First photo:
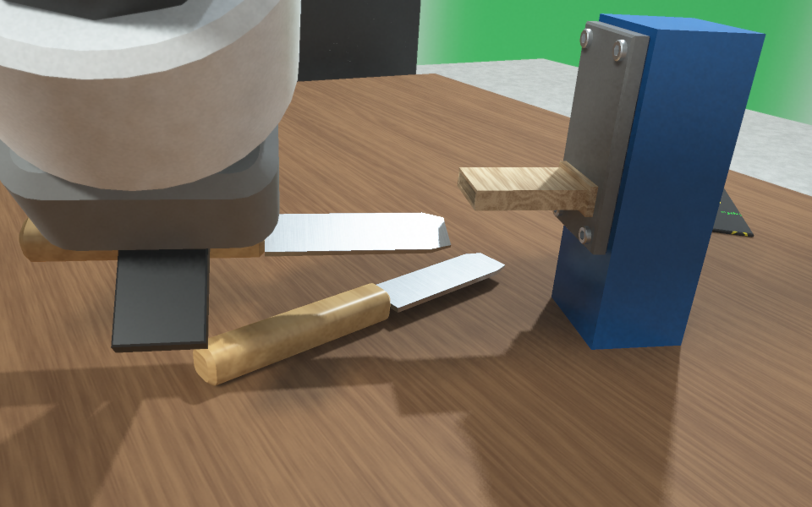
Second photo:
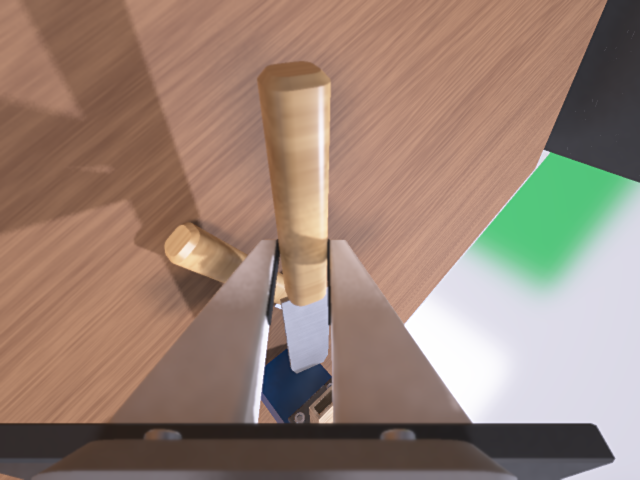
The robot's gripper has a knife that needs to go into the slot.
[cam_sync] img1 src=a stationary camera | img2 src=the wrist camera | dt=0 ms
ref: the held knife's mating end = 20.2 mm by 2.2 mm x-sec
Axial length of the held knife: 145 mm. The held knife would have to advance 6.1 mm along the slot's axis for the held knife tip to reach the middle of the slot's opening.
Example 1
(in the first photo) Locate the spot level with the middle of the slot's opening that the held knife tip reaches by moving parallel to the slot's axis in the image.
(462, 231)
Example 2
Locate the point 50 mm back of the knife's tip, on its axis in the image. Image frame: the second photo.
(307, 315)
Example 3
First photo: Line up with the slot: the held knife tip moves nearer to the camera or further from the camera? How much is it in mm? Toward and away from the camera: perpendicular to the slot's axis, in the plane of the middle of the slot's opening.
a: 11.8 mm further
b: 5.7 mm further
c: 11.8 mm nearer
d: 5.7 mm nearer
d
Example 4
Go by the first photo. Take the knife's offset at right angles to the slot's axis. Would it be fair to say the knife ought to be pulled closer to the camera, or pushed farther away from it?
pulled
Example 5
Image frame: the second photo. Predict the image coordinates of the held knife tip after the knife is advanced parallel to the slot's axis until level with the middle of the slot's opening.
(310, 371)
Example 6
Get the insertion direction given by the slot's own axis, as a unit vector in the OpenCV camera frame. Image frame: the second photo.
[0.00, 0.72, 0.69]
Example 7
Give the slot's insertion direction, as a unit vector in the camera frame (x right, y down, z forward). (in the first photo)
[0.98, -0.02, 0.18]
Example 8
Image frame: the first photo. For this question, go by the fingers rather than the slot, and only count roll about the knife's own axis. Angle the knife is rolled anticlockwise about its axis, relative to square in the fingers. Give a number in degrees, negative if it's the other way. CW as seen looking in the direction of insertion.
24.0
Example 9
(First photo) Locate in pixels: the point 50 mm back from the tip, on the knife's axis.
(312, 234)
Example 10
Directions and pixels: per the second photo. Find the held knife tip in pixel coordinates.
(309, 366)
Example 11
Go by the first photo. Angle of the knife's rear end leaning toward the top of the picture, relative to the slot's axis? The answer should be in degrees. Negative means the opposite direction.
0.0
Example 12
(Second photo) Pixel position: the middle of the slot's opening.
(332, 394)
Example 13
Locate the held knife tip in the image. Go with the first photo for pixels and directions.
(446, 232)
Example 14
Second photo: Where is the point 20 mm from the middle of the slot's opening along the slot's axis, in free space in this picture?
(333, 379)
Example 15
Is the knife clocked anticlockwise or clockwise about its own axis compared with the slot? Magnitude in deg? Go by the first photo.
clockwise, 18.0 degrees
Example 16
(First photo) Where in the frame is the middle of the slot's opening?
(466, 188)
